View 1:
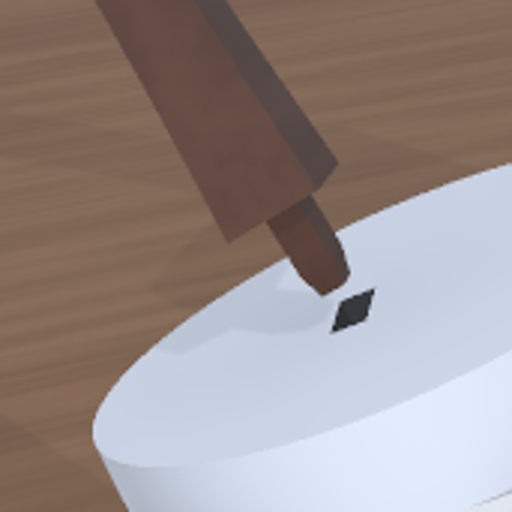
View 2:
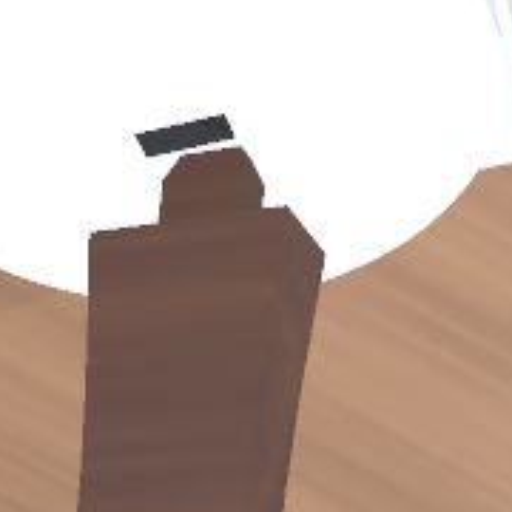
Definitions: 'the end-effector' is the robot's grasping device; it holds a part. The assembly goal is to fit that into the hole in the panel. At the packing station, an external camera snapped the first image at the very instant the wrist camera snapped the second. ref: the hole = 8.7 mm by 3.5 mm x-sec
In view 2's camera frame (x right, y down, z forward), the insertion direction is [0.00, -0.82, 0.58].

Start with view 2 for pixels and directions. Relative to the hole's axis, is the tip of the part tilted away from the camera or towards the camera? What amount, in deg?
towards, 10.2 degrees
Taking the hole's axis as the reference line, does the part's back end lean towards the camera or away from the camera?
away
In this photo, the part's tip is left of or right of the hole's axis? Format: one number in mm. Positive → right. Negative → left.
2.8
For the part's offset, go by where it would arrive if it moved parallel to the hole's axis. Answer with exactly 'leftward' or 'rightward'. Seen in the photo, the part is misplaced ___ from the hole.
rightward
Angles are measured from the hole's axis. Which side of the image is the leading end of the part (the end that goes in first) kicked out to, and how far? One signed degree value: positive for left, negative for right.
-5.2°
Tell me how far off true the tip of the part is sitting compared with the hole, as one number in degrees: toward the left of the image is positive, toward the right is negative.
-5.2°
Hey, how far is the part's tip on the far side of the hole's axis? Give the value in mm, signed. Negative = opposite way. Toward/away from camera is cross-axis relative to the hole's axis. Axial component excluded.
-1.4
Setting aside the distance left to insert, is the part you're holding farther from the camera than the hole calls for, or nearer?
Nearer
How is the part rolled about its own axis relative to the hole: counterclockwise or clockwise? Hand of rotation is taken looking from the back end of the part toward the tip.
counterclockwise
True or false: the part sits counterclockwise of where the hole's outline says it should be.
True.
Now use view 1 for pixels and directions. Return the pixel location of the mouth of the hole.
x=353, y=310
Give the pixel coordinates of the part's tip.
x=336, y=285
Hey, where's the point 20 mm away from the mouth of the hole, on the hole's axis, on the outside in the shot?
x=258, y=115
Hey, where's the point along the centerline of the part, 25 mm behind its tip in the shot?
x=188, y=46
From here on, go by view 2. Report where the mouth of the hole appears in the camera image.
x=185, y=136
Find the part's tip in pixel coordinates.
x=216, y=156
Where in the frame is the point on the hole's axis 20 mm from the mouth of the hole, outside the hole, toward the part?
x=183, y=316
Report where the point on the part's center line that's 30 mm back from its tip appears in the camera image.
x=183, y=476
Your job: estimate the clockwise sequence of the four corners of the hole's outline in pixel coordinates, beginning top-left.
x=133, y=134, x=224, y=113, x=236, y=138, x=147, y=158
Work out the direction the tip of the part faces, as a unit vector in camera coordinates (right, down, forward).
[0.09, -0.90, 0.42]
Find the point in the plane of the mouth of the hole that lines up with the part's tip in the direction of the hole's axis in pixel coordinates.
x=216, y=125
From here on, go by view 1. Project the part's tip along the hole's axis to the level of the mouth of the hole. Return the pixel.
x=353, y=320
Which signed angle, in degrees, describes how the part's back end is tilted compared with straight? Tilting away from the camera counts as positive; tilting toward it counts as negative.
+9.9°
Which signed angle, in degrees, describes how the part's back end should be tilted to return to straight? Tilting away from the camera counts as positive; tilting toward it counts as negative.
-9.9°
